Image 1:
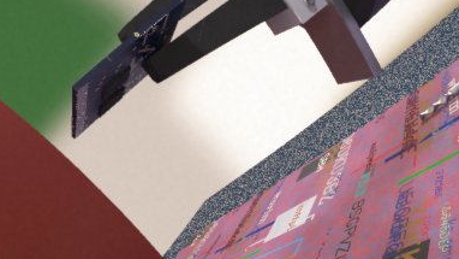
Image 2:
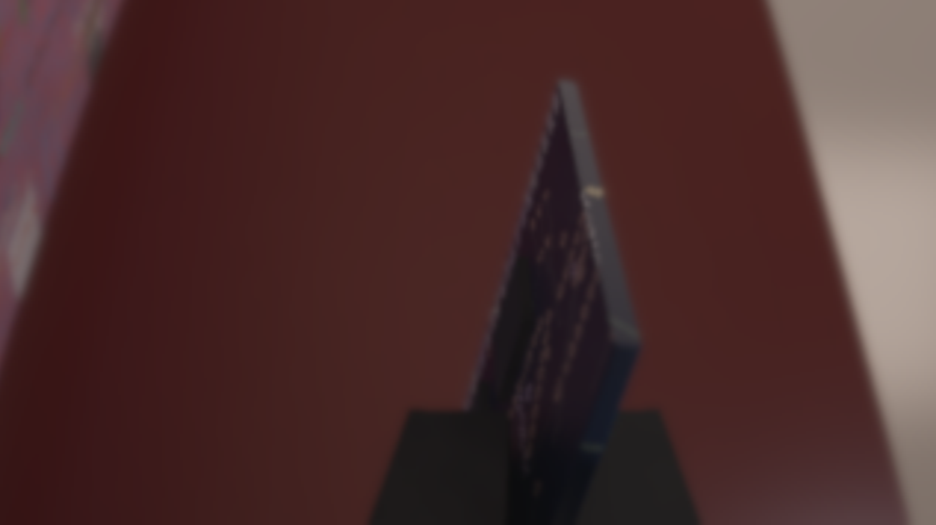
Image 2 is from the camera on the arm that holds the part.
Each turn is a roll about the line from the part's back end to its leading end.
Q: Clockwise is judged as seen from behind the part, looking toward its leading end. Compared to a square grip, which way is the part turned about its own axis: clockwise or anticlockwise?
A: clockwise
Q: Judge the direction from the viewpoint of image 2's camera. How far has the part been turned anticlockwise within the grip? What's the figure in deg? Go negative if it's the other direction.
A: -14.0
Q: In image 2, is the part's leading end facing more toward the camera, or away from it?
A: away
